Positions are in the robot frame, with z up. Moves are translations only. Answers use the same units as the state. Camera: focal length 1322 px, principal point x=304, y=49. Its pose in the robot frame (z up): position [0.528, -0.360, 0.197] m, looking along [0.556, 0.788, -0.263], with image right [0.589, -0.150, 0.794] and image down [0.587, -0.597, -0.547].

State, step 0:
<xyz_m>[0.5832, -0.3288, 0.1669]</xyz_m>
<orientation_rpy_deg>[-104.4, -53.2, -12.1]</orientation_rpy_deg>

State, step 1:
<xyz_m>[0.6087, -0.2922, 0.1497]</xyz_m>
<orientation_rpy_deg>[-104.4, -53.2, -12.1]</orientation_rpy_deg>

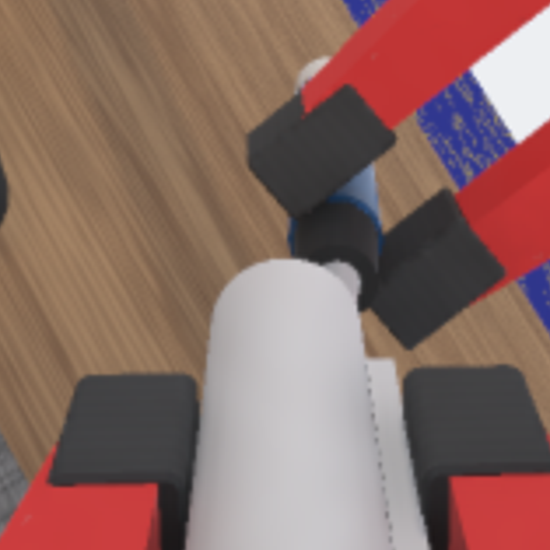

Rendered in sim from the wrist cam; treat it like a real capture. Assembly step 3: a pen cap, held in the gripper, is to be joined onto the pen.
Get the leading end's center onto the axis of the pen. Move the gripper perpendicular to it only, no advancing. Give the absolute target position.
[0.6156, -0.2952, 0.1510]
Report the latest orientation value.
[-104.4, -53.2, -12.1]
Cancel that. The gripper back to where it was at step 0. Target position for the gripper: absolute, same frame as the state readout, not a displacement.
[0.5832, -0.3288, 0.1669]
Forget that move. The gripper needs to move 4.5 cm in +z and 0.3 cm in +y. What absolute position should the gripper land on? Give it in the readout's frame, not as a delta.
[0.6087, -0.2892, 0.1947]
